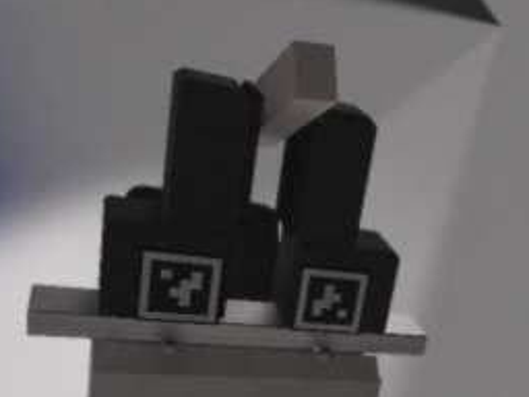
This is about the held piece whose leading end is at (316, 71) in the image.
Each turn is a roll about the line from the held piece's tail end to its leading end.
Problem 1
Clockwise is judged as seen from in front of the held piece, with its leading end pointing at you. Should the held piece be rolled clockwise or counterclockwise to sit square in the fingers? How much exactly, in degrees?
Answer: 7 degrees clockwise
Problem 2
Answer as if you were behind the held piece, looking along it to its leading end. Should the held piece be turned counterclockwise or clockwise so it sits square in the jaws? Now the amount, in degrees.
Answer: 7 degrees counterclockwise
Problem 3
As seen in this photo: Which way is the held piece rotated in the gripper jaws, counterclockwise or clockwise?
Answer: Counterclockwise
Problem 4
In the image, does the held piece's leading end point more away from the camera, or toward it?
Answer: Toward
